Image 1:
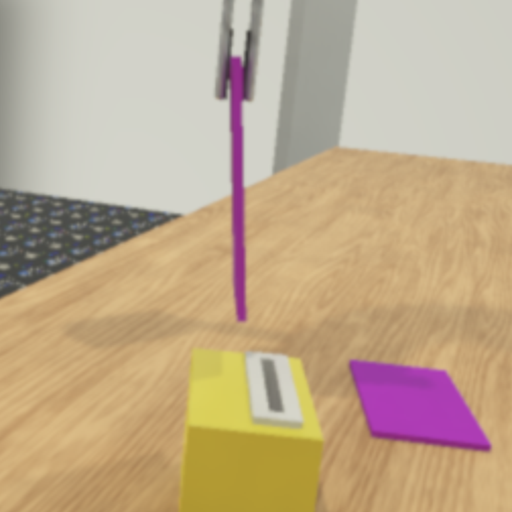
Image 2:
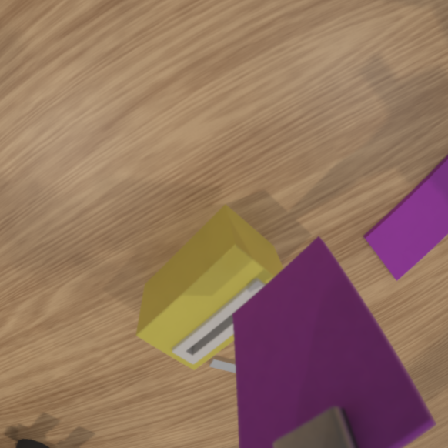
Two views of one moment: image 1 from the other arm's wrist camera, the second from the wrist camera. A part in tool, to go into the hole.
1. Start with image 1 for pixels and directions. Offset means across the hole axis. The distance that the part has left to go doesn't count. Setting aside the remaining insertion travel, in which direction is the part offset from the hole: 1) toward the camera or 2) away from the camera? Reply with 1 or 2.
2

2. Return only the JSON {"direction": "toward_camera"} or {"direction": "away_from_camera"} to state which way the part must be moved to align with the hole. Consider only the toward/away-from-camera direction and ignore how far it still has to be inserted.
{"direction": "toward_camera"}

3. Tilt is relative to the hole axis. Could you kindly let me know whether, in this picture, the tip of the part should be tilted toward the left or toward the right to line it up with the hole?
The tip should be tilted toward the left.

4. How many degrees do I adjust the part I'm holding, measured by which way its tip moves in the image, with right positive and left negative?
-6.8°

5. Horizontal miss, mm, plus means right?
-14.7 mm

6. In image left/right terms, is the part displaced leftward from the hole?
Yes

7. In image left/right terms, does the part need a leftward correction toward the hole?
No
